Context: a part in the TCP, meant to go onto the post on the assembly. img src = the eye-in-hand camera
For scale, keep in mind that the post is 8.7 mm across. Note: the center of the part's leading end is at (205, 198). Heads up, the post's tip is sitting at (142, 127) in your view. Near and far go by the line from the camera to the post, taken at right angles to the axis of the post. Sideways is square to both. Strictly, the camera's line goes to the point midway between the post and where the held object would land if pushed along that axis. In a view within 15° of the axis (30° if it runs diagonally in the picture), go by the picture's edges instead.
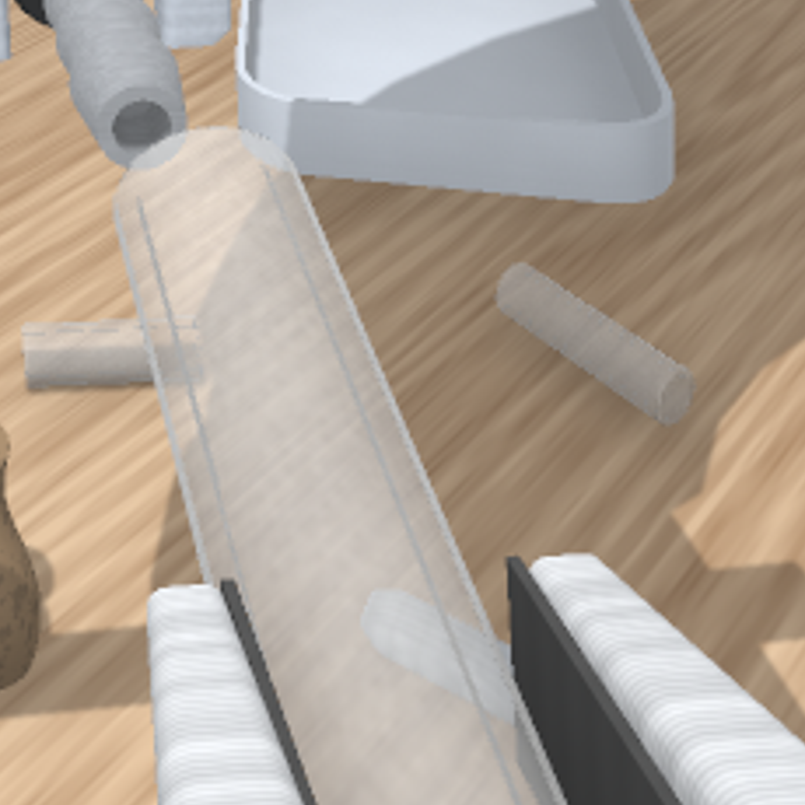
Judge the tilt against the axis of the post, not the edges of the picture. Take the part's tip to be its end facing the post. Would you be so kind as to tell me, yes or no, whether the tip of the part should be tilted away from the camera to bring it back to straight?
Yes
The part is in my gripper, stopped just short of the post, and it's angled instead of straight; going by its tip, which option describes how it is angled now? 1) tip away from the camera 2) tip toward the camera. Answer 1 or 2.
2
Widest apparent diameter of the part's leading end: 189 px
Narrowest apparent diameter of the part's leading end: 142 px
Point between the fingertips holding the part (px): (375, 670)
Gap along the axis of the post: 9.3 mm
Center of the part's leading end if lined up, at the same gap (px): (171, 206)
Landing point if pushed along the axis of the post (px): (172, 120)
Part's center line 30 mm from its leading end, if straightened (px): (380, 608)
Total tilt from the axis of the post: 11 deg
